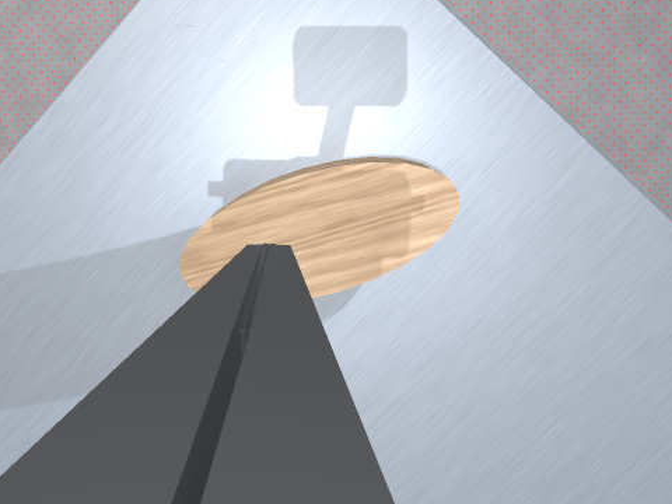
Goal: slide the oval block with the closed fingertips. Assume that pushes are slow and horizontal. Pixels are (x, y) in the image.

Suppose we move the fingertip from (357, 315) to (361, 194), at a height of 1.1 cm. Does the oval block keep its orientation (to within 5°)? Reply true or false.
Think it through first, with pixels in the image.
In the image, it goes mostly up.
The center of mass is at (317, 228).
The push's line passes right of the center of mass.
Pushing up, right of the center of mass, turns it counterclockwise.
Answer: false
